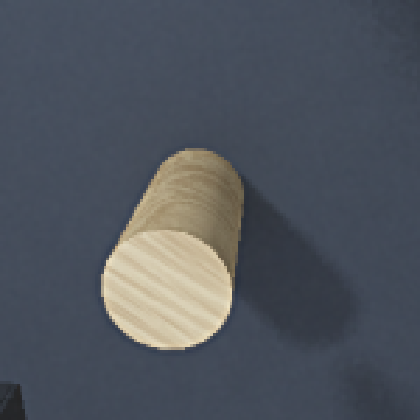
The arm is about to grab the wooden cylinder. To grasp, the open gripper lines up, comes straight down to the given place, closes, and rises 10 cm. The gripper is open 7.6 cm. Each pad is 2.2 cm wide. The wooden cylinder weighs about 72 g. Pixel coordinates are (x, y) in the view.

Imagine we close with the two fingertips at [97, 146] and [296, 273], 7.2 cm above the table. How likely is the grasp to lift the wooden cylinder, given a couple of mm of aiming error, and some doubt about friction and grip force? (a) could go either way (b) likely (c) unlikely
a
